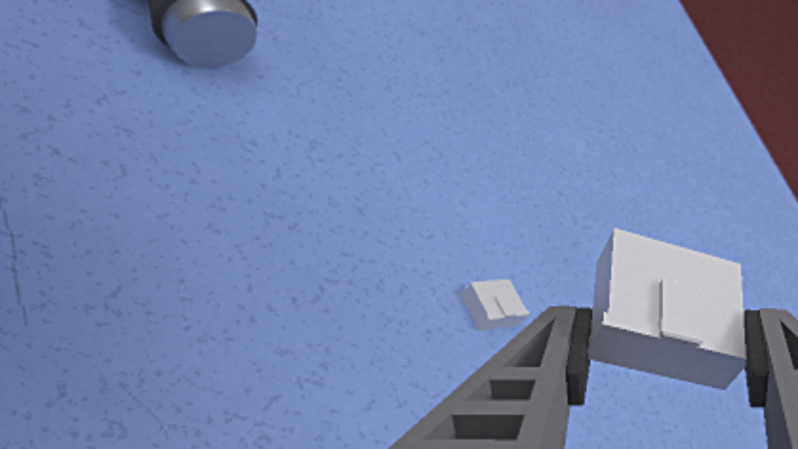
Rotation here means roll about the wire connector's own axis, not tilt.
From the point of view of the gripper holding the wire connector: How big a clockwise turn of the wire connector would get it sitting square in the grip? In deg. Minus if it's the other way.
-22

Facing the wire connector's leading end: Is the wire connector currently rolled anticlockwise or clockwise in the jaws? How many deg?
Anticlockwise, 22 deg
